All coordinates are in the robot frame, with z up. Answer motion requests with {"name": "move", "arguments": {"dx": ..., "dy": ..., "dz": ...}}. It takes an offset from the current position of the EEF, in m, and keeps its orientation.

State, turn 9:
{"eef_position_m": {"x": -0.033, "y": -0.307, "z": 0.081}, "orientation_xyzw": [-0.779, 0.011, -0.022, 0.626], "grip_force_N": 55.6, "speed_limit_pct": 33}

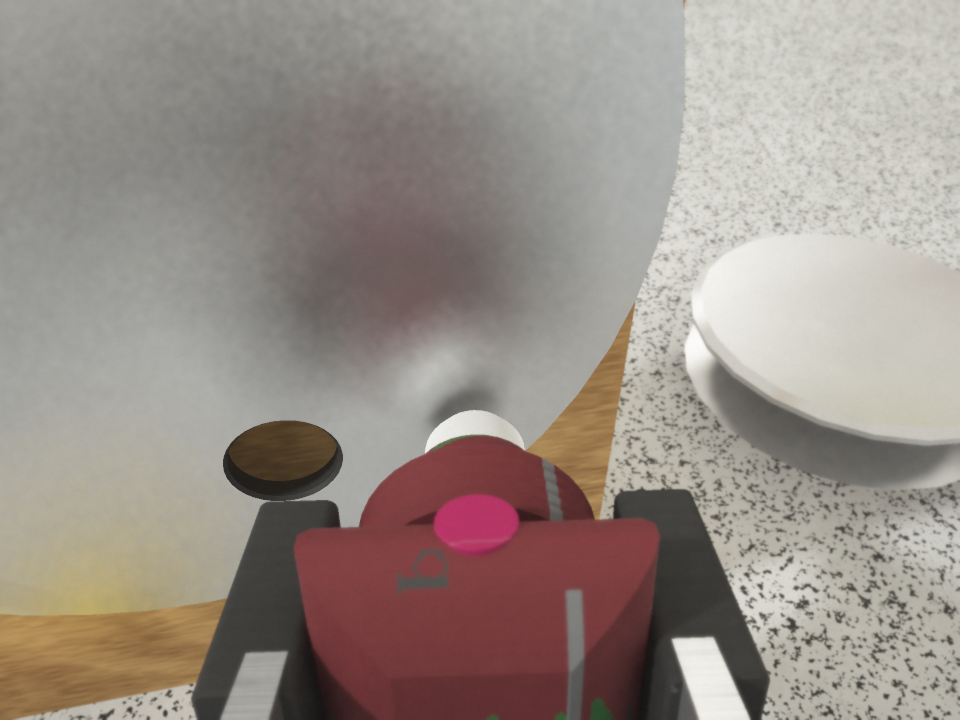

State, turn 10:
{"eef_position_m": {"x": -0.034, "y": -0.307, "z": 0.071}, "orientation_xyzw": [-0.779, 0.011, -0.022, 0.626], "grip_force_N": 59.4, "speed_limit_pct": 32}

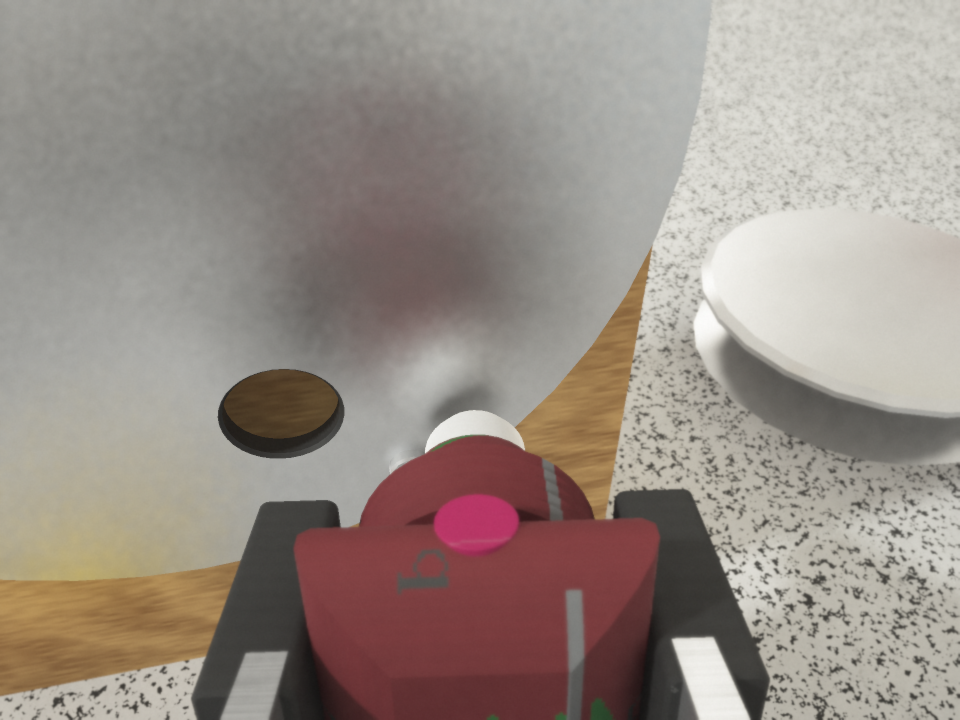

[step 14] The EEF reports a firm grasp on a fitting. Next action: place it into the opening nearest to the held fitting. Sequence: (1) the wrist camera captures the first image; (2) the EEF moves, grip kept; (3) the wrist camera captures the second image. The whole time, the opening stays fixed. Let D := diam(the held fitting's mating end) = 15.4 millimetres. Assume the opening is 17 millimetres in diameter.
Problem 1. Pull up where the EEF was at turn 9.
{"x": -0.033, "y": -0.307, "z": 0.081}
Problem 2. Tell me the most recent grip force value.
59.4 N
